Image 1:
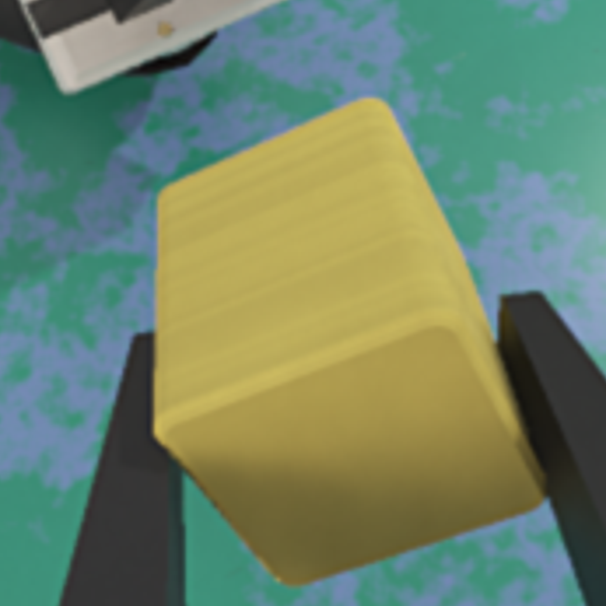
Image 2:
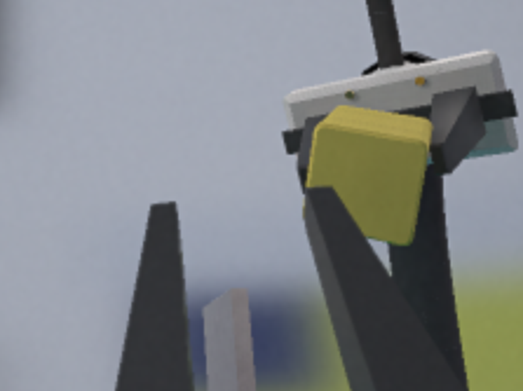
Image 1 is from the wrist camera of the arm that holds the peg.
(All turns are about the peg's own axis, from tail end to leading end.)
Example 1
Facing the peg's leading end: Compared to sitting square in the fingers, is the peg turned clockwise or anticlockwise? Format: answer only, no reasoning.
Clockwise
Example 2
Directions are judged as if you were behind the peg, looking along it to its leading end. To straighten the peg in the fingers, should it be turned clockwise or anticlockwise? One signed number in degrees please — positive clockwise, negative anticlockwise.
+21.0
